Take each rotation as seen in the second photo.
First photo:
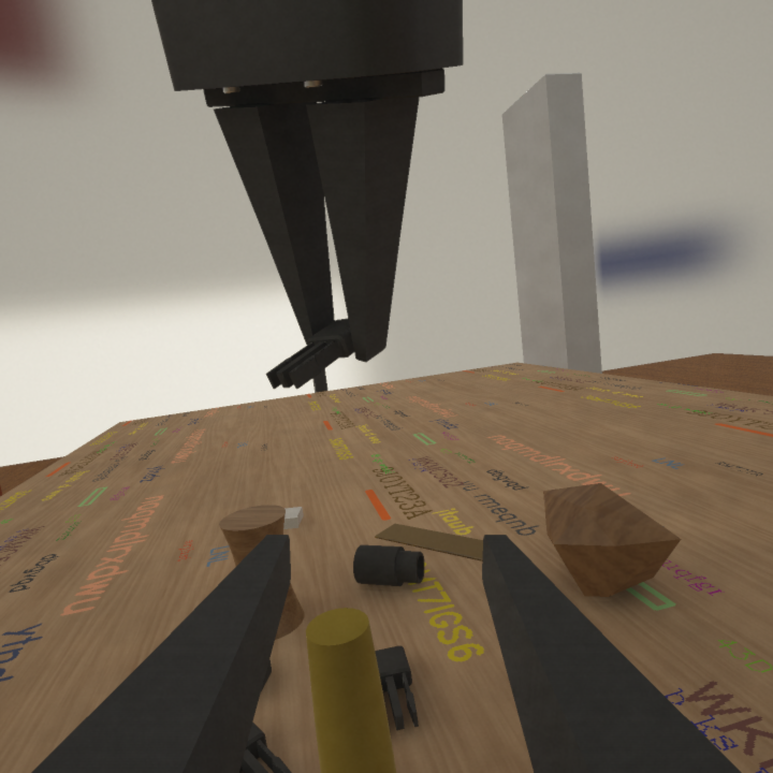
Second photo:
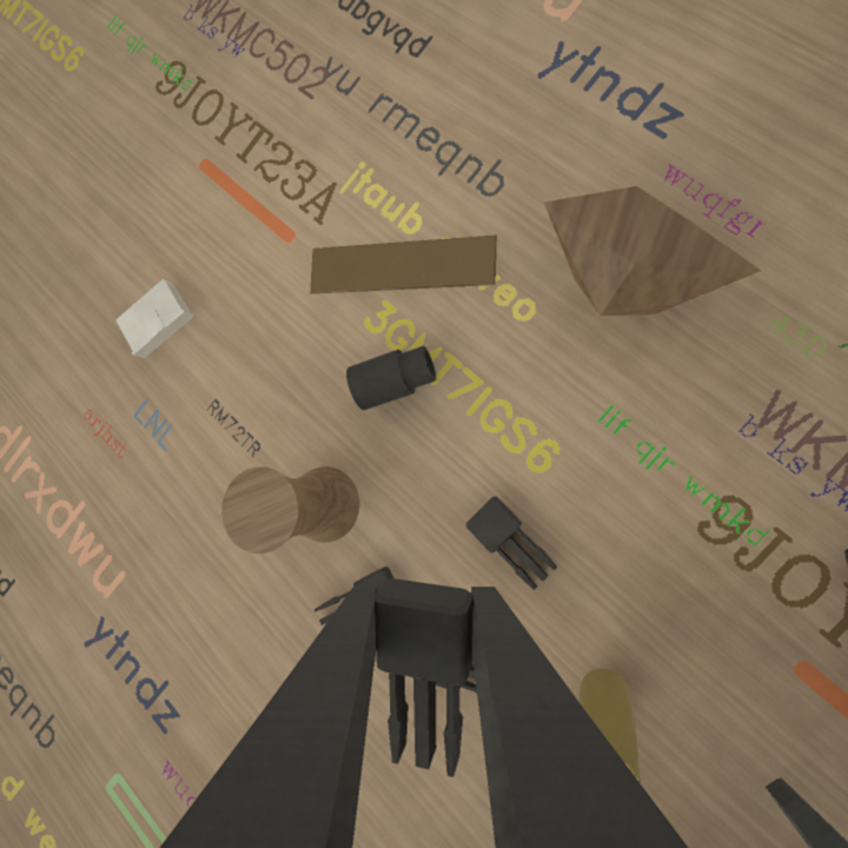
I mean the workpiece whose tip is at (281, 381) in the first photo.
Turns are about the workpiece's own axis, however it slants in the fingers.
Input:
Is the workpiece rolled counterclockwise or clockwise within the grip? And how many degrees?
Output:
clockwise, 17°
